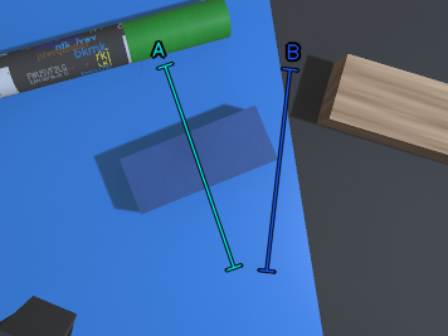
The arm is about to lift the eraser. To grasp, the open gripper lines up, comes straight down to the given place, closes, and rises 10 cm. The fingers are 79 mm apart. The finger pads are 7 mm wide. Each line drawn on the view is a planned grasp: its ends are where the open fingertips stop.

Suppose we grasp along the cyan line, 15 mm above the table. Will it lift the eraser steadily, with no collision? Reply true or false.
false
